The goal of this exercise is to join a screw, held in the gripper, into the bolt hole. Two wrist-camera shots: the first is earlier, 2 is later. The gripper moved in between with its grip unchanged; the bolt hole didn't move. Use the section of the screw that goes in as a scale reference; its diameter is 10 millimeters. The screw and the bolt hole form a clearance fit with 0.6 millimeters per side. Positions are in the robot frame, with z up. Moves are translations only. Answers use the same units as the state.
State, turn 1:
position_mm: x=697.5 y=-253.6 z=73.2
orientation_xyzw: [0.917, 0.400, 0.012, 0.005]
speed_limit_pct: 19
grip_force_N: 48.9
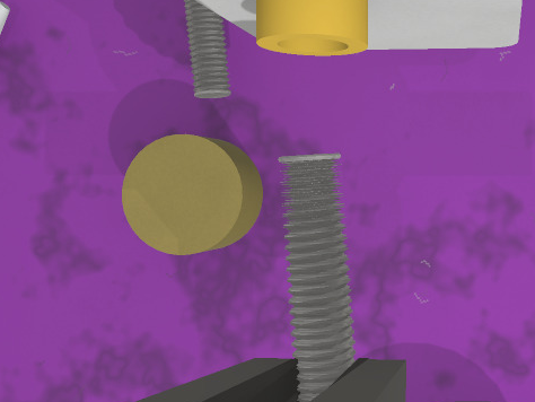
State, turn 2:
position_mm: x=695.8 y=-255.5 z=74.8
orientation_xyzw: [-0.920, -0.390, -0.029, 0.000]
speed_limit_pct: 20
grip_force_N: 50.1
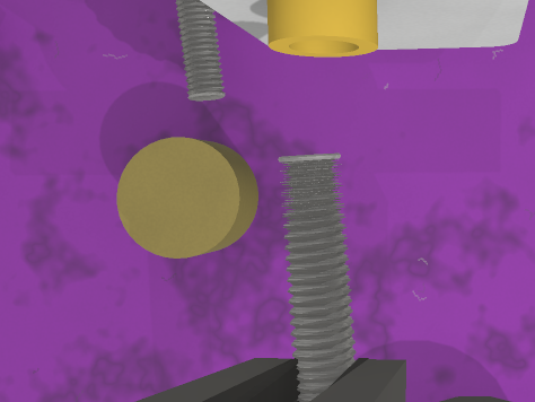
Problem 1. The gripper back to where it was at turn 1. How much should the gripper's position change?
x=1.7 y=1.9 z=-1.6
